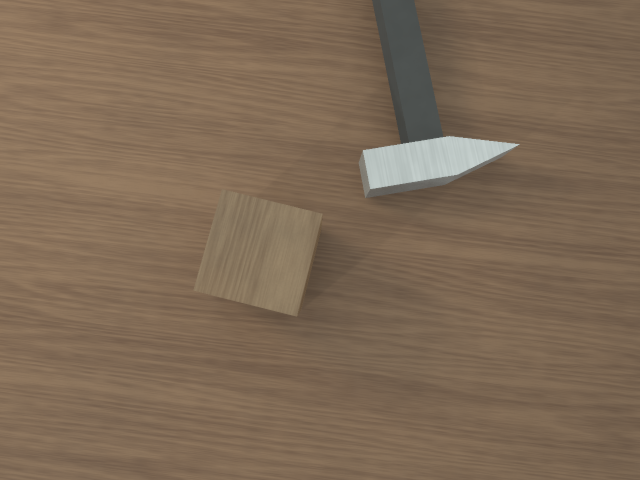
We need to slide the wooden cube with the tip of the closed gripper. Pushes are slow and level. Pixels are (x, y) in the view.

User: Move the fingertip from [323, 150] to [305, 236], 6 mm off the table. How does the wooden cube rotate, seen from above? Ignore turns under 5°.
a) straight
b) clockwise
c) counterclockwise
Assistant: b
